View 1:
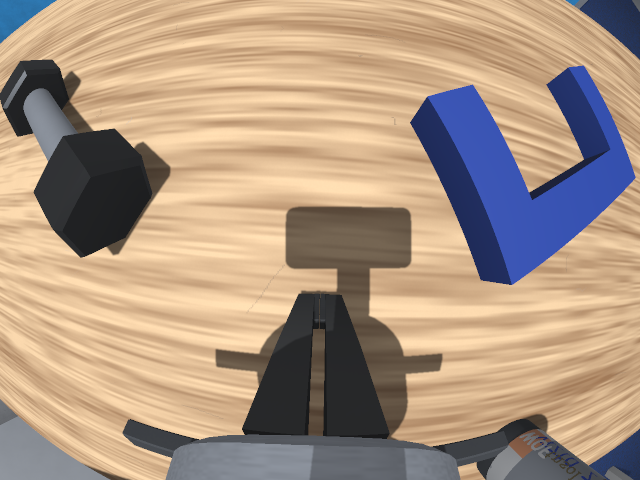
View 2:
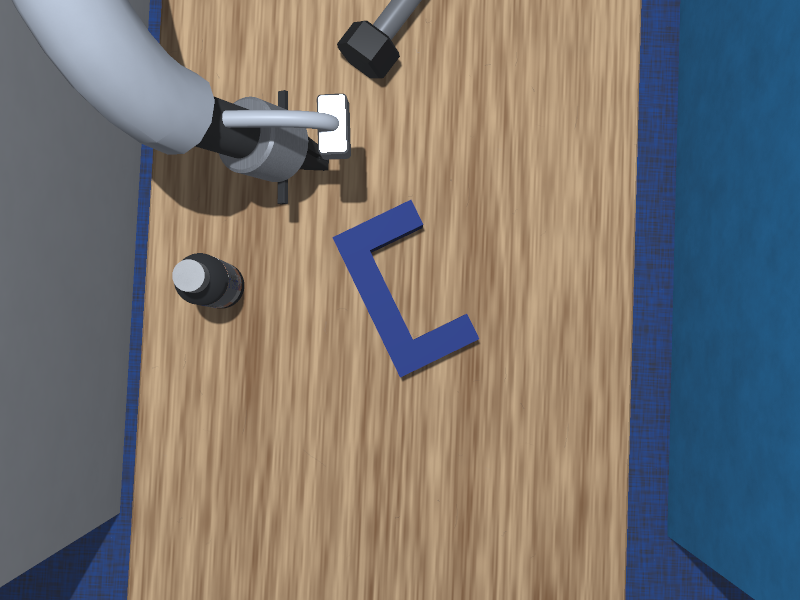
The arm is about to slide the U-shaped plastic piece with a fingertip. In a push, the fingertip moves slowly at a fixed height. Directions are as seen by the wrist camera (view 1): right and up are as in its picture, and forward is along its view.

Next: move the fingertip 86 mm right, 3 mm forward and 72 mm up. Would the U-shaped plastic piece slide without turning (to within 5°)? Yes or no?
No
